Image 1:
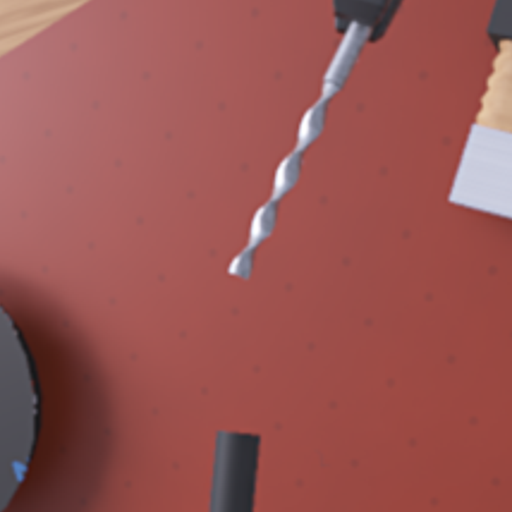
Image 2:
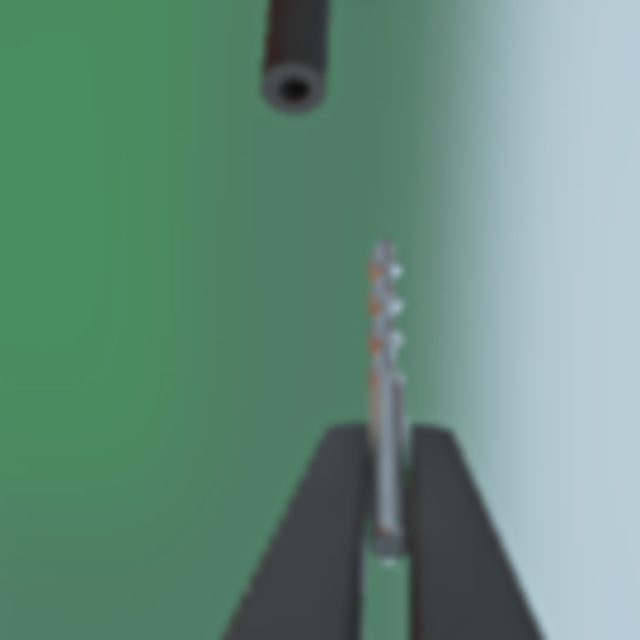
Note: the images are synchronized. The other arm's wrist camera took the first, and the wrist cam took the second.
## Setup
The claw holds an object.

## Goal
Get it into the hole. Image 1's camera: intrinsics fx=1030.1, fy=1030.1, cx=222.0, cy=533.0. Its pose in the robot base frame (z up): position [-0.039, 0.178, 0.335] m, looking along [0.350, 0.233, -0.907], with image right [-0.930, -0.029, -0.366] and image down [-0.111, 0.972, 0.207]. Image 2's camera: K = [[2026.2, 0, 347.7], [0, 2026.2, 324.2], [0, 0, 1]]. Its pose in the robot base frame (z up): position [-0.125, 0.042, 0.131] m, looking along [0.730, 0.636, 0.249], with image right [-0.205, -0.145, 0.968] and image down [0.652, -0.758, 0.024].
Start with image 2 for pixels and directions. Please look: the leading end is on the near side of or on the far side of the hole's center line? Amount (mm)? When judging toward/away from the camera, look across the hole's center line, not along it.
0 mm

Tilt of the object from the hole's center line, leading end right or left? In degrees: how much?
0°

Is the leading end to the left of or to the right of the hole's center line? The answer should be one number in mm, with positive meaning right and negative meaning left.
10

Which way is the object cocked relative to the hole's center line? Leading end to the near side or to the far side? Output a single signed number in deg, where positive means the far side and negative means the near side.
22

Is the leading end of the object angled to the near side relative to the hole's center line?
No
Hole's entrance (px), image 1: (238, 433)
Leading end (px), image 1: (238, 275)
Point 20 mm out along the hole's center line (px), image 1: (250, 308)
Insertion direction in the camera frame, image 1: [-0.09, 0.99, 0.07]
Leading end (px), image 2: (384, 251)
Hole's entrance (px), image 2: (293, 89)
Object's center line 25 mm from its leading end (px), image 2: (386, 365)
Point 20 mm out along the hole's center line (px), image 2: (283, 221)
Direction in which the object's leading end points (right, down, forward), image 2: [0.01, -0.44, 0.90]
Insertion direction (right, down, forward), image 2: [0.03, -0.74, 0.67]
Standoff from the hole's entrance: 23 mm
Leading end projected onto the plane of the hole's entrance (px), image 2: (388, 97)
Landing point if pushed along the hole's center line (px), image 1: (224, 429)
